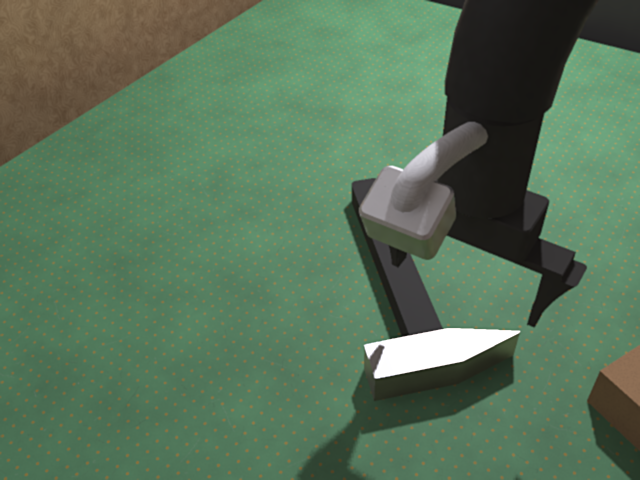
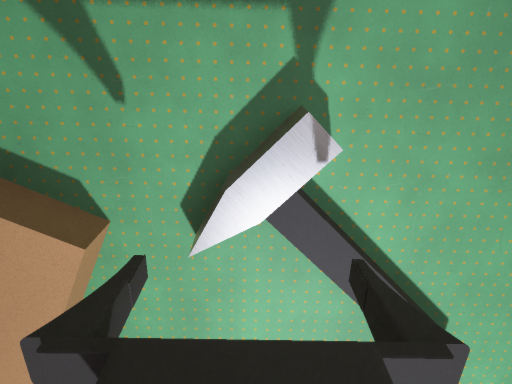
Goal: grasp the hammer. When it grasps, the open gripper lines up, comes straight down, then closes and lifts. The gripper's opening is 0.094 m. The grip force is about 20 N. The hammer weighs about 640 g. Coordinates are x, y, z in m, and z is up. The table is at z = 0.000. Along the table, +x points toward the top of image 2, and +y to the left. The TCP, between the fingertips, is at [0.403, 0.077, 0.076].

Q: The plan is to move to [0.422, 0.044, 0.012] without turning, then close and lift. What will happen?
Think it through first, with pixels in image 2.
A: Open fingertips: [228, 180] and [378, 183]
Their height above the table: 0.012 m
Way in: a finger hits the hammer at [225, 191].
Answer: A finger hits the hammer on the way in.
